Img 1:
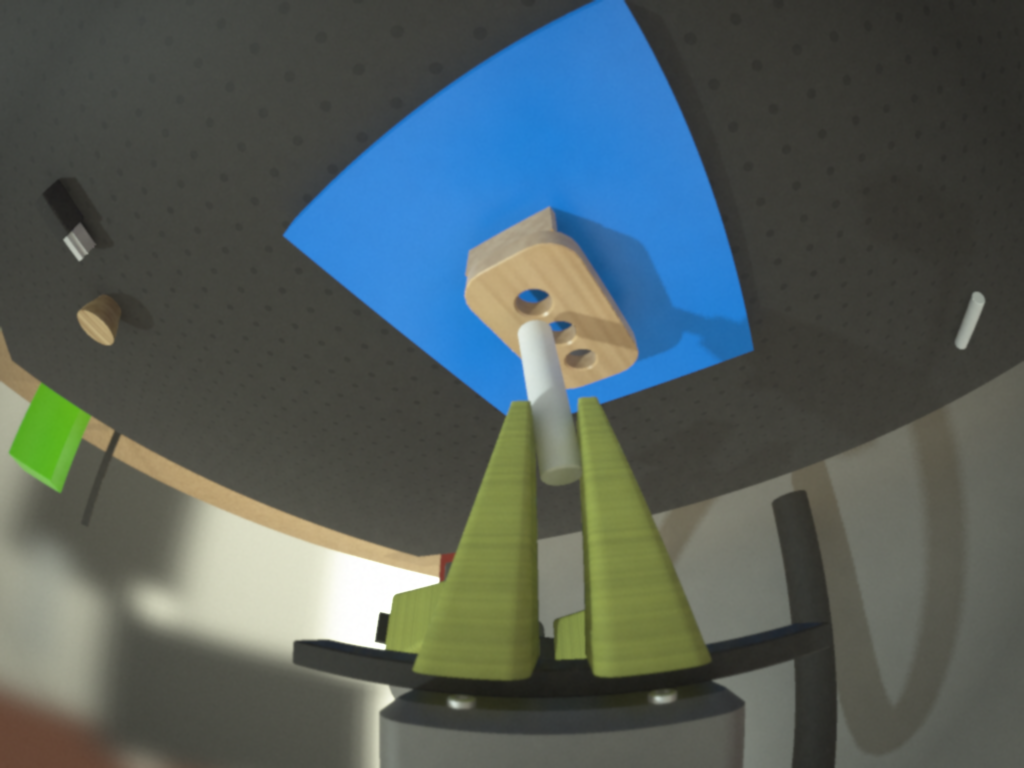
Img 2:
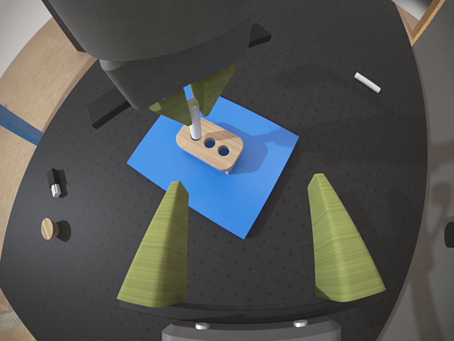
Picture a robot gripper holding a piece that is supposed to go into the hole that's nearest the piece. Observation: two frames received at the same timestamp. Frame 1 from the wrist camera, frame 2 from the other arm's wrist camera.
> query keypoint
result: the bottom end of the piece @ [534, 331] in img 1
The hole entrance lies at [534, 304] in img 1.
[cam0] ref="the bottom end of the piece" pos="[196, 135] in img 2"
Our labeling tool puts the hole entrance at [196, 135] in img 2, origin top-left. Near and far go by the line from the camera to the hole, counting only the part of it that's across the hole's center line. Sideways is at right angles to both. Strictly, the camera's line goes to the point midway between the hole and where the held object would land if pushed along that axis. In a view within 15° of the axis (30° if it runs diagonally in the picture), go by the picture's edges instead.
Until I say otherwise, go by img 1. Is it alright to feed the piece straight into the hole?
No. Tilt the piece's rear end 6.8° left and 2.7° away from the camera, pivoting on its tip. Shift the piece 4.0 mm toward the camera. Then guide it straight in.
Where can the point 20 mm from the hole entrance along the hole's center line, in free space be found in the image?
[535, 355]
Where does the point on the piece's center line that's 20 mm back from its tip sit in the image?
[545, 384]
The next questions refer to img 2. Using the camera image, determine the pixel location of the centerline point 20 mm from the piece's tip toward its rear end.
[194, 123]
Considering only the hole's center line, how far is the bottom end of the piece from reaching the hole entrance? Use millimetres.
7.6 mm
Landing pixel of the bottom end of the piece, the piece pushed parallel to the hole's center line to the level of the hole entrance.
[198, 138]
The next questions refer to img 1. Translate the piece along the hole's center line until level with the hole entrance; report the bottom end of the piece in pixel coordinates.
[534, 313]
